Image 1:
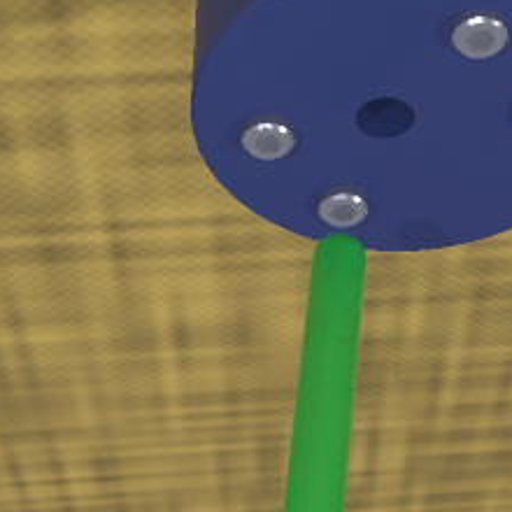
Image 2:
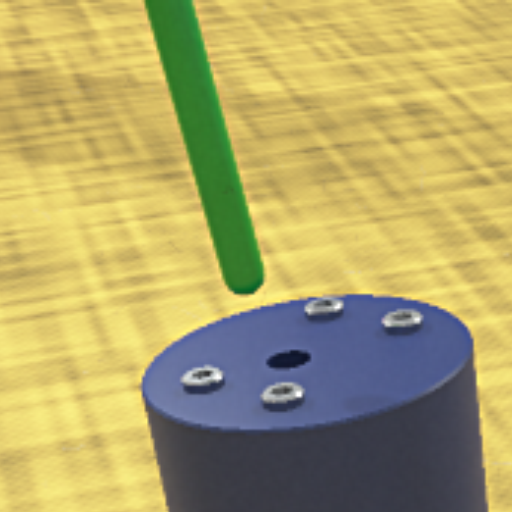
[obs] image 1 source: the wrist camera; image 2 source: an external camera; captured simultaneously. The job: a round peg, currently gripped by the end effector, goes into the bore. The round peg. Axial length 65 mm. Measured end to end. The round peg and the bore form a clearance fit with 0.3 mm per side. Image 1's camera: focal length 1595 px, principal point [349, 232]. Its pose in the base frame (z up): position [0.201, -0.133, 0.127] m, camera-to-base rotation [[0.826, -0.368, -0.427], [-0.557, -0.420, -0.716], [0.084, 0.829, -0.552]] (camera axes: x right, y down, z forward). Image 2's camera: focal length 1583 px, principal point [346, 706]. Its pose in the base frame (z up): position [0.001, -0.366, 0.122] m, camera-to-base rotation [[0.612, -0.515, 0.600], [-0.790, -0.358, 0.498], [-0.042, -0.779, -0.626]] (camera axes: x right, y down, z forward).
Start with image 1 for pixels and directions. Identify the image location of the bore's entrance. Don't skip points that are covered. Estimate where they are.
[385, 118]
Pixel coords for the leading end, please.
[341, 239]
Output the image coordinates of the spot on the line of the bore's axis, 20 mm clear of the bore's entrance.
[392, 278]
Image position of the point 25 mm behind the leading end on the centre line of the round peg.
[318, 462]
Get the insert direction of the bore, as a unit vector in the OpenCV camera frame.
[-0.02, -0.78, 0.63]
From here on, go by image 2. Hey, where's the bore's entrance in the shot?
[288, 359]
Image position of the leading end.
[249, 293]
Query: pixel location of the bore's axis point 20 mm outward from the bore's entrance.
[263, 205]
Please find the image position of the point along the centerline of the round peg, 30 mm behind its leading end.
[179, 40]
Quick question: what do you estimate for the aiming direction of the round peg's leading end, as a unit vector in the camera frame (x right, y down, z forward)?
[0.22, 0.78, 0.58]
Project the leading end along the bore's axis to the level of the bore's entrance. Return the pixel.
[264, 381]
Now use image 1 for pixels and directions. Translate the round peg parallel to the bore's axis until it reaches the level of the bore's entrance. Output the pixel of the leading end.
[339, 151]
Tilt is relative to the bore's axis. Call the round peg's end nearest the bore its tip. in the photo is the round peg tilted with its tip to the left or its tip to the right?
right
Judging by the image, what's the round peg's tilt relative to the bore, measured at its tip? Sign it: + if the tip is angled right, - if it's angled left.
5.7°
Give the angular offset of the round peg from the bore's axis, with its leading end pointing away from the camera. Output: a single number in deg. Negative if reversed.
0.0
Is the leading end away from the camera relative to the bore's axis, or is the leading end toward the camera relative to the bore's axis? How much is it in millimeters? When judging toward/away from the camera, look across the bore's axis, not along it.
away, 5 mm
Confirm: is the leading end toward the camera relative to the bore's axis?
no
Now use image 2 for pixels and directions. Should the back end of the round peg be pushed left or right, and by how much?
Right, 5.5°
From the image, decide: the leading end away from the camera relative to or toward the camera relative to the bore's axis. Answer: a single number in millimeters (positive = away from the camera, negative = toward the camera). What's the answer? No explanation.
-6
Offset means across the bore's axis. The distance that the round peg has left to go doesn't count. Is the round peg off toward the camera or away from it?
toward
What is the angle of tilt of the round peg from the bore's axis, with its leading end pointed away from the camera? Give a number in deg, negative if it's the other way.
1.3
